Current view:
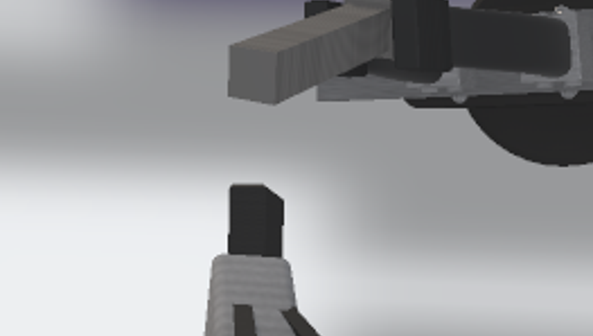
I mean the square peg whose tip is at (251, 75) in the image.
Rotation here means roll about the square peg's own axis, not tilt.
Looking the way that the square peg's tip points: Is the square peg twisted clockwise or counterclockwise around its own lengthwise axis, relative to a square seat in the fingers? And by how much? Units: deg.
Counterclockwise, 11.9°
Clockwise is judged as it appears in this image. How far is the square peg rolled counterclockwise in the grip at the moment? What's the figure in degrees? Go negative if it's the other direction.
-11.9
